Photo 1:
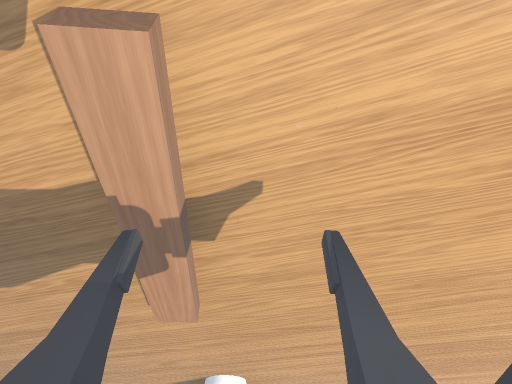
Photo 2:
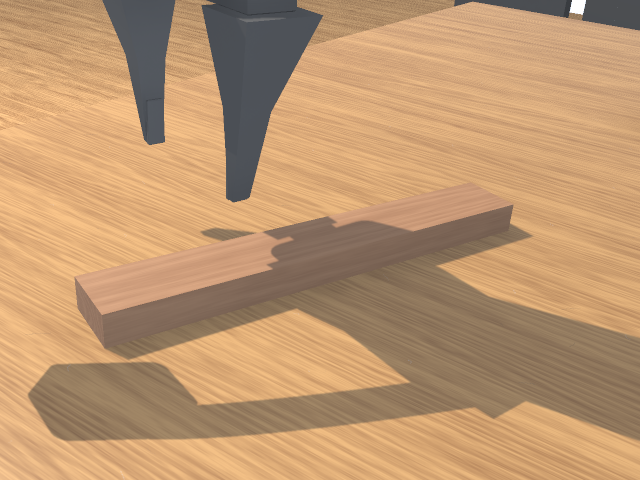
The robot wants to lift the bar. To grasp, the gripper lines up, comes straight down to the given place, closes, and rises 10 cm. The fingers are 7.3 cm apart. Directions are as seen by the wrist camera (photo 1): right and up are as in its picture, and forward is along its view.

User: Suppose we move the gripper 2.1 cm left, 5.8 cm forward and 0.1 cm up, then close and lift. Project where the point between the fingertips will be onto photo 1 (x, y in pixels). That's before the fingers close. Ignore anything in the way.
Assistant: (202, 220)

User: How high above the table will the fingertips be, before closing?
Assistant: 0.1 cm

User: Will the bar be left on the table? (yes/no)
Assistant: yes
